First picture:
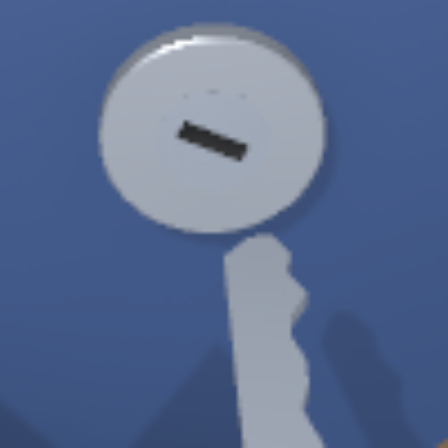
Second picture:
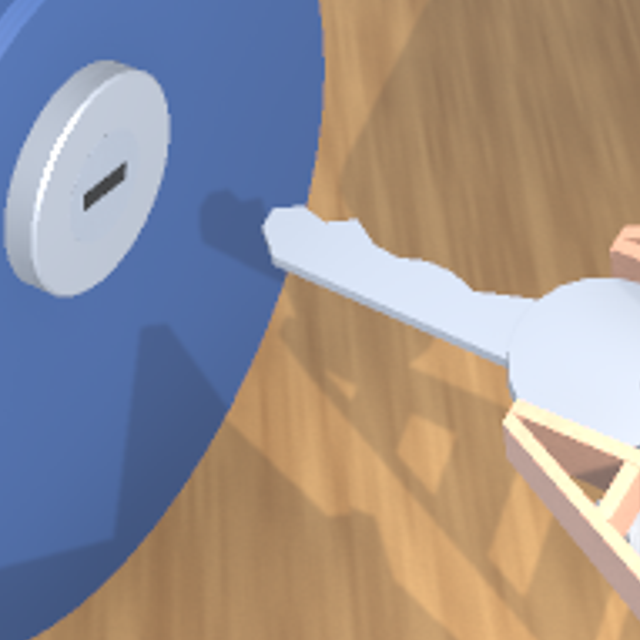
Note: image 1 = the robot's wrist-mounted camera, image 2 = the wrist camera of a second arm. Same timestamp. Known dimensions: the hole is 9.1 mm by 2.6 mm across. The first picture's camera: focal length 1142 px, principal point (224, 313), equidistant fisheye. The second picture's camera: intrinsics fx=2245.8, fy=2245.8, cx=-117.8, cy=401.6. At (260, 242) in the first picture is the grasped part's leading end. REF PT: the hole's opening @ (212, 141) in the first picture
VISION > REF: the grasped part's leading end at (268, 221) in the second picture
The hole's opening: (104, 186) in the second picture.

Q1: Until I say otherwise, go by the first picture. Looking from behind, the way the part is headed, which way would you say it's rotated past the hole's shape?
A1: Counterclockwise.

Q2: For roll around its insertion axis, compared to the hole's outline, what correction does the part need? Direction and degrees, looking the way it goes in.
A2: Clockwise 27°

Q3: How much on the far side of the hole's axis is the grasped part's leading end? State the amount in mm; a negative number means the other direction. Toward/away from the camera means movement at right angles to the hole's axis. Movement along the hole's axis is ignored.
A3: 2.4

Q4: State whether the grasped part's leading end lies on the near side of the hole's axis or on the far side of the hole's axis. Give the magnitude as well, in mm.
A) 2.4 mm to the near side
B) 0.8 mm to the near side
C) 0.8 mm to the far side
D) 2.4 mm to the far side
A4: D

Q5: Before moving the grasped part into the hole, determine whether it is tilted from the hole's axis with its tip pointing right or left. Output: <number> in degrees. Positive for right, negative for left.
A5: -1

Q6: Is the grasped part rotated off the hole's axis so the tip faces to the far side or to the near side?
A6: Near side

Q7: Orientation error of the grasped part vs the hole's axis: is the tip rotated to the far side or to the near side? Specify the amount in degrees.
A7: 7° to the near side
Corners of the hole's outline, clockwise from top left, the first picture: (184, 120), (249, 145), (240, 161), (175, 137)
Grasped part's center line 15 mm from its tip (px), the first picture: (273, 339)
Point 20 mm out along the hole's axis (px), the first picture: (220, 230)
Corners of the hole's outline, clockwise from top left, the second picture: (83, 194), (126, 160), (125, 178), (82, 212)
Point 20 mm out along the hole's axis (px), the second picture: (247, 242)
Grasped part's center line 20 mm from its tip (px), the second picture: (424, 289)
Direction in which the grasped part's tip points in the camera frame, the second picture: [-0.82, -0.42, 0.39]
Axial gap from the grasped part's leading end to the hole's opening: 19.8 mm
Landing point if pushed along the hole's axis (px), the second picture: (128, 166)
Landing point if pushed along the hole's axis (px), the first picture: (248, 153)

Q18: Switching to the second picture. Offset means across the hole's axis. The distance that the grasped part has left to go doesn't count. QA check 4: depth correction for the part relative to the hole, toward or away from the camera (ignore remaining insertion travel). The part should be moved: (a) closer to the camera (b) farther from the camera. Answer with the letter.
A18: a
